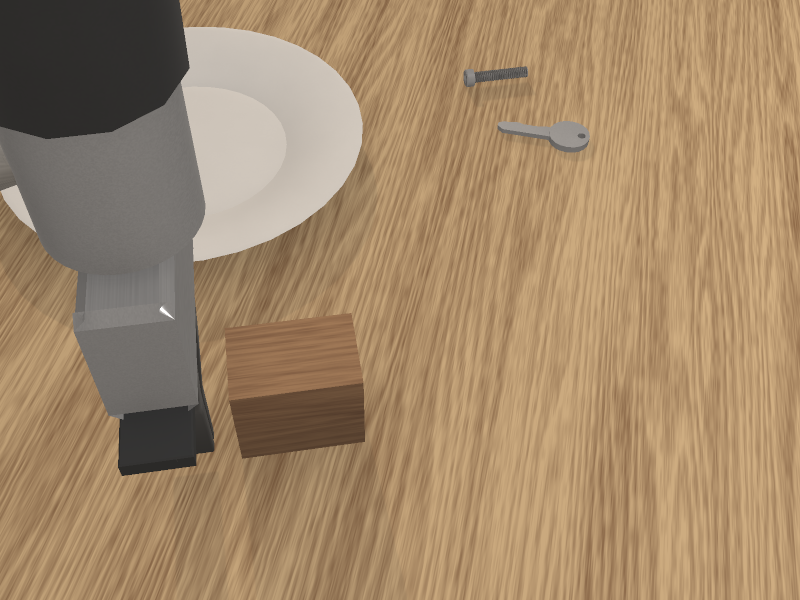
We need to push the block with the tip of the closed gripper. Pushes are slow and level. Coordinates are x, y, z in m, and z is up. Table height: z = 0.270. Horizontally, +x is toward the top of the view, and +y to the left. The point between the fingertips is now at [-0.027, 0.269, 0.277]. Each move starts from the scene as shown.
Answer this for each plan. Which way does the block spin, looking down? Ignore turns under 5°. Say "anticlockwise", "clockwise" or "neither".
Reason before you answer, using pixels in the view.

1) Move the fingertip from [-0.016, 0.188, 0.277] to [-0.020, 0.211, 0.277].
Center of mass: [296, 386]
Path: [406, 419] to [347, 427]
Looking along the push, its line passes 0.013 m left of the center of mass.
Pushing on the left turns it clockwise.
Answer: clockwise

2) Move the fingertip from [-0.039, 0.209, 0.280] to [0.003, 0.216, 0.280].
Center of mass: [296, 386]
Path: [348, 468] to [334, 373]
Looking along the push, its line passes 0.015 m right of the center of mass.
Pushing on the right turns it counterclockwise.
Answer: anticlockwise

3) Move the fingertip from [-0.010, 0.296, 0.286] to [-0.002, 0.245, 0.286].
Center of mass: [296, 386]
Path: [121, 389] to [257, 375]
Looking along the push, its line passes 0.010 m left of the center of mass.
Pushing on the left turns it clockwise.
Answer: clockwise

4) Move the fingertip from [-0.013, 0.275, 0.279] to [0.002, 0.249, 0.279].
Center of mass: [296, 386]
Path: [178, 407] to [250, 374]
Looking along the push, its line passes 0.021 m left of the center of mass.
Pushing on the left turns it clockwise.
Answer: clockwise

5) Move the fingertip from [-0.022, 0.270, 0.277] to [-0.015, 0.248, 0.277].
Center of mass: [296, 386]
Path: [189, 430] to [249, 416]
The line of the push goes through the center of mass.
That leaves almost no lever to turn it.
Answer: neither
